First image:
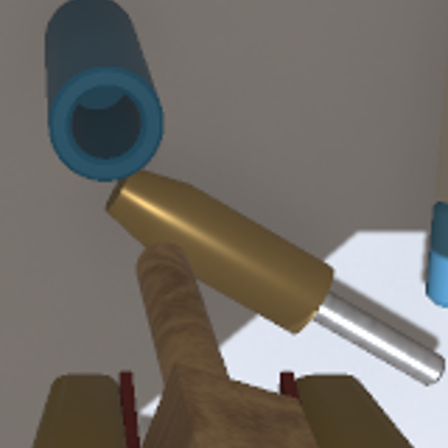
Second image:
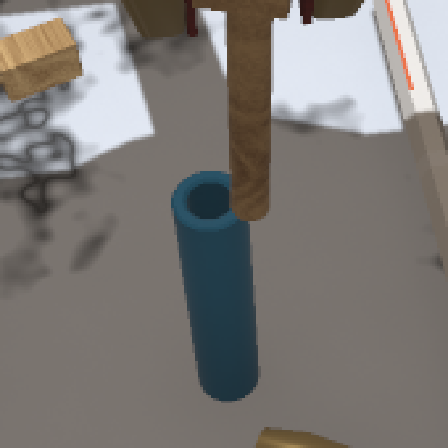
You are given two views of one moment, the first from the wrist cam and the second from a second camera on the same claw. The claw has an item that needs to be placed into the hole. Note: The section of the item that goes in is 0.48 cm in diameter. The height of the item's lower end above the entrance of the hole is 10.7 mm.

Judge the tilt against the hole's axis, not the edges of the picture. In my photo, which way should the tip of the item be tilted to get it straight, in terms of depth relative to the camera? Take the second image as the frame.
Toward the camera
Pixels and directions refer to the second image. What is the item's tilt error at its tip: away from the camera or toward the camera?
The tip is off by 3° away from the camera.
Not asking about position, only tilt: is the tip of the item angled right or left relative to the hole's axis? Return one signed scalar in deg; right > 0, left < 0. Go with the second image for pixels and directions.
-2
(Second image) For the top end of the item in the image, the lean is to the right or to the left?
right
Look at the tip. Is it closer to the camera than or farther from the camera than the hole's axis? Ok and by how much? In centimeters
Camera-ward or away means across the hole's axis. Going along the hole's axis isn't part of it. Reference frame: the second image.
Closer, 1.0 cm
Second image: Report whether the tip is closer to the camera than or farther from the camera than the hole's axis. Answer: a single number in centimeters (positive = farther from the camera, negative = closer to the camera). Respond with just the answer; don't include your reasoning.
-1.0
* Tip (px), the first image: (163, 268)
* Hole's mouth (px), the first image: (106, 125)
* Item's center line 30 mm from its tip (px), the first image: (201, 398)
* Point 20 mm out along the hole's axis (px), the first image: (115, 174)
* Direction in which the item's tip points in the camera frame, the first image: [-0.01, -0.40, 0.92]
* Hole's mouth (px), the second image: (209, 198)
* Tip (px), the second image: (250, 205)
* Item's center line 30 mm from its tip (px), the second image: (249, 33)
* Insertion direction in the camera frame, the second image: [0.04, 0.57, 0.82]
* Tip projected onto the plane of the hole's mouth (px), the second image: (253, 255)
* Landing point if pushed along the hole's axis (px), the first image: (155, 237)
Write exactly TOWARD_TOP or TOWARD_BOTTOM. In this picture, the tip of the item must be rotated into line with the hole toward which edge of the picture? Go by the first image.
TOWARD_BOTTOM
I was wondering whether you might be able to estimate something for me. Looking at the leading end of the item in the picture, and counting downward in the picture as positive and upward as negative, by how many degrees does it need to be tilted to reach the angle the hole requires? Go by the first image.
+3°
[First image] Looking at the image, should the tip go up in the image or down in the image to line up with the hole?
Up
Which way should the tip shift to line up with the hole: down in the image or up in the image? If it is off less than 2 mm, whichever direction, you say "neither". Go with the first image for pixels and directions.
Up
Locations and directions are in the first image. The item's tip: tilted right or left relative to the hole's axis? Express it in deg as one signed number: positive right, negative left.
-2
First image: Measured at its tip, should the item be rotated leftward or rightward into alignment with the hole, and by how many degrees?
Rightward, 2°
